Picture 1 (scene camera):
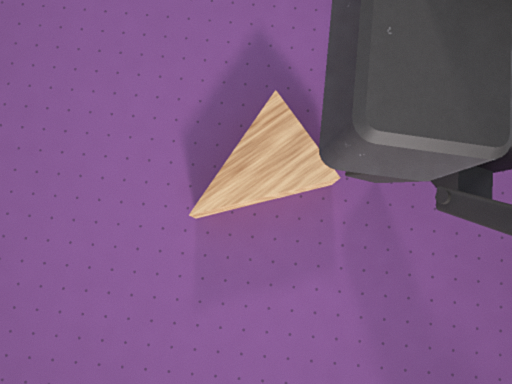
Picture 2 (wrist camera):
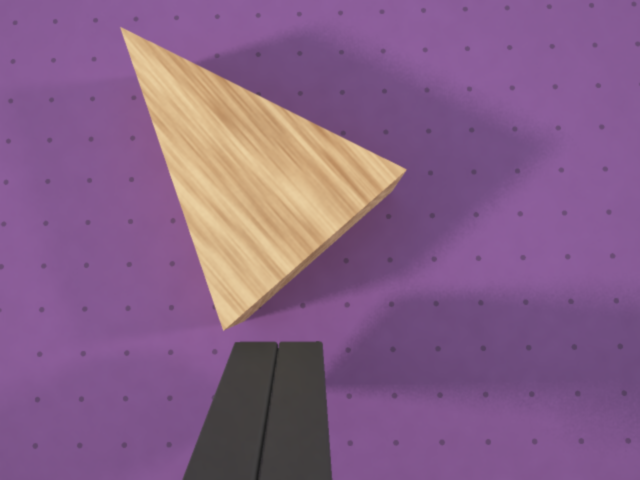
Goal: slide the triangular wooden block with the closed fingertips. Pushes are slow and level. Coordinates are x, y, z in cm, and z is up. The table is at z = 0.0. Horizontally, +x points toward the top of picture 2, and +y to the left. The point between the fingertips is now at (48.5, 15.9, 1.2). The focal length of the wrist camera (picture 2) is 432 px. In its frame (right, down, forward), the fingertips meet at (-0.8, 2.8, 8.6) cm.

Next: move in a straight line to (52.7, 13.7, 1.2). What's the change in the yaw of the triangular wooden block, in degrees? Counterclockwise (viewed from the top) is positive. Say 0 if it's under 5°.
15

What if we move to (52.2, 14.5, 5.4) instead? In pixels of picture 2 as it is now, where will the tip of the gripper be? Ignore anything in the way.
(369, 125)

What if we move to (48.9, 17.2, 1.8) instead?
(207, 363)

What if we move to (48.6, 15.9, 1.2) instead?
(281, 372)
